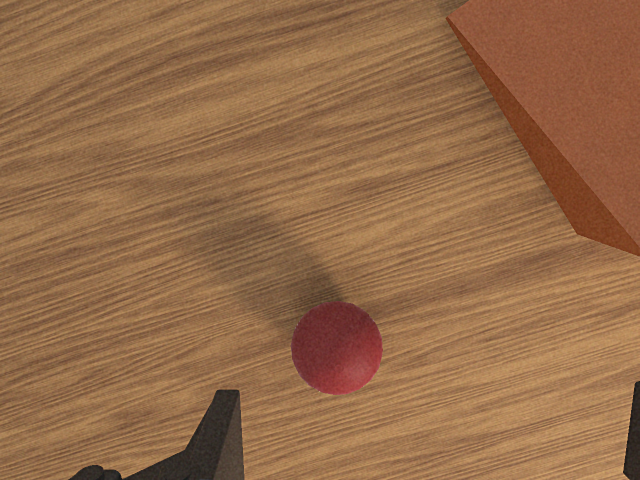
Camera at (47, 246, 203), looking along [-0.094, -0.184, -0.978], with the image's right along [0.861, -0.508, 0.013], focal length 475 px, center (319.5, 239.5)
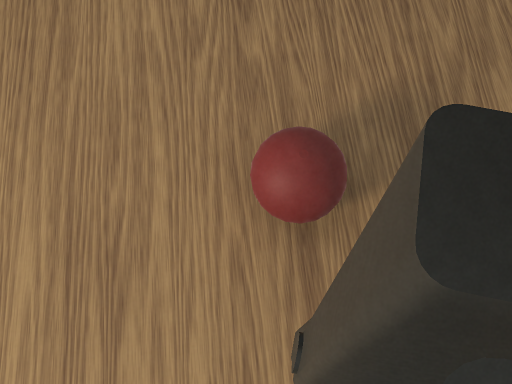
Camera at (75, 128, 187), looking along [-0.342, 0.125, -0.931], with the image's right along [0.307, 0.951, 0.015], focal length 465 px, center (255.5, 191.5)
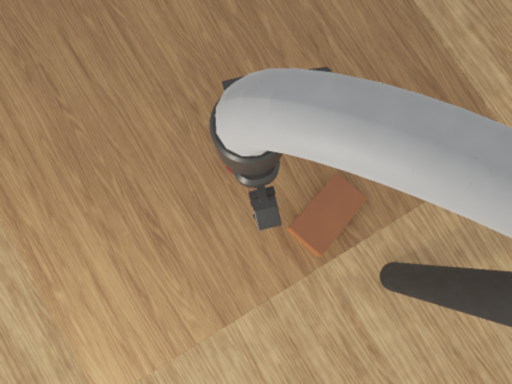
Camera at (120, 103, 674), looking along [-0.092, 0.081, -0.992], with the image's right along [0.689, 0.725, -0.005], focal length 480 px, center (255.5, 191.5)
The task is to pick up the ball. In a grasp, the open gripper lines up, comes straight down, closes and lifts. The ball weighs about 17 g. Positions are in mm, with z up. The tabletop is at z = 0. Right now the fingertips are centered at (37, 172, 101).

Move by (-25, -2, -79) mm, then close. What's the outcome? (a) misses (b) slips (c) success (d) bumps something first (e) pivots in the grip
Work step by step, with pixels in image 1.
Open fingertips: (221, 350) and (447, 346)
Their height above the table: 22 mm
Way in: clear.
The fingers overlap it by 16 mm from their tips.
Width at the pads: 36 mm
Once gripped, the pads press on it about 10° from head-on.
Weight: about 17 g
Center of mass: (336, 347), 1 mm horizontally from the middle of where it's gripped
The pads can hold that.
Answer: c
